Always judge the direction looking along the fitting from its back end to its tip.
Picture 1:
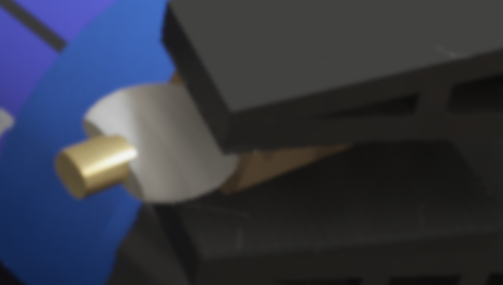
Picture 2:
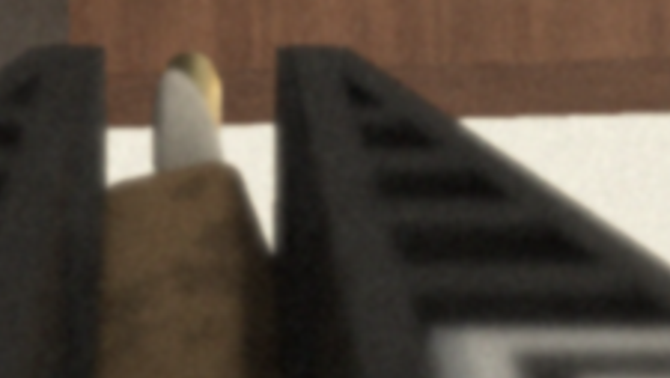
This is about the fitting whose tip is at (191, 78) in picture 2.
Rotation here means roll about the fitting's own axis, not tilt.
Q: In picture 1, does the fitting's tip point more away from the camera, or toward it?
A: toward
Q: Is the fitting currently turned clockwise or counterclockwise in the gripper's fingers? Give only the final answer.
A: counterclockwise
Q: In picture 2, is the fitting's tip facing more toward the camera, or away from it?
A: away
